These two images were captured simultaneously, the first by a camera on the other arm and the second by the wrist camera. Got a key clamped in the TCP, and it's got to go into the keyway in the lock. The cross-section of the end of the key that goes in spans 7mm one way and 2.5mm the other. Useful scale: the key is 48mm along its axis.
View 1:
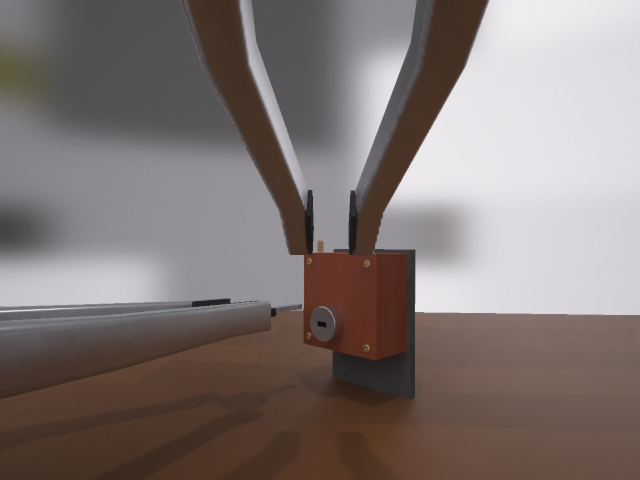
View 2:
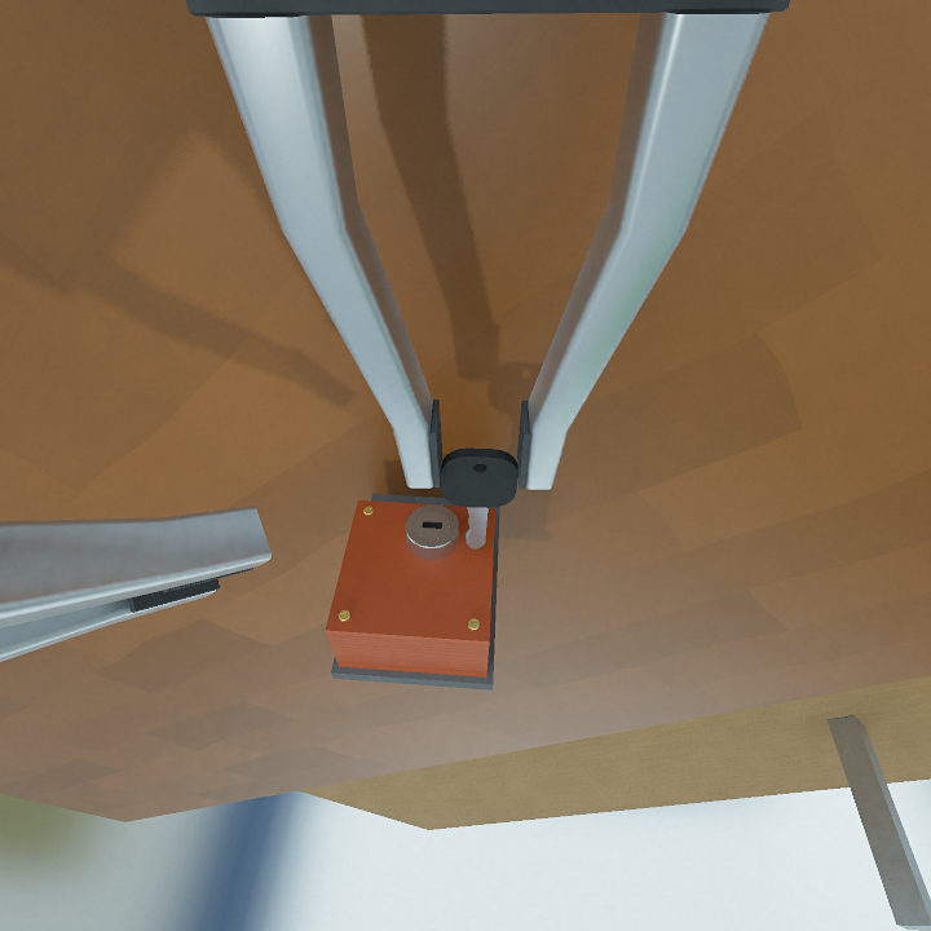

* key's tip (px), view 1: (300, 306)
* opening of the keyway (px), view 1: (322, 324)
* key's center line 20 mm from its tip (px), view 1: (274, 309)
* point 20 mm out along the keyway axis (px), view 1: (296, 329)
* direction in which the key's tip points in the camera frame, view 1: [0.71, 0.01, 0.71]
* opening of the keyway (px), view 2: (432, 525)
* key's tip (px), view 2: (474, 545)
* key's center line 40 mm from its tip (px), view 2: (479, 470)
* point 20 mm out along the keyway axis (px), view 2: (430, 490)
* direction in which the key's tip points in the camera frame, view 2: [-0.03, 0.68, 0.73]
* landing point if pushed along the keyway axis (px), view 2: (474, 547)
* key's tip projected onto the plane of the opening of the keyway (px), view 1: (302, 305)

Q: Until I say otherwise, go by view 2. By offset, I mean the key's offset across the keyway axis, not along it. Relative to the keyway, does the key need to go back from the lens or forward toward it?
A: Back from the lens, 10.4 mm.

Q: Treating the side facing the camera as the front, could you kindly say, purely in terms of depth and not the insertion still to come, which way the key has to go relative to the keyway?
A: Toward the back

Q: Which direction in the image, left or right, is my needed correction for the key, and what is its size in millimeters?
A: Left, 15.4 mm

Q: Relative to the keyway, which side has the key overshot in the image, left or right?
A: Right

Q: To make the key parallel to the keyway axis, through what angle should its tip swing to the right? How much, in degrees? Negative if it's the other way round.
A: 1

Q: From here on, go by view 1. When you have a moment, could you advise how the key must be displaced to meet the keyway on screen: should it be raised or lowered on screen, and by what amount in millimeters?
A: Lowered, 12.1 mm
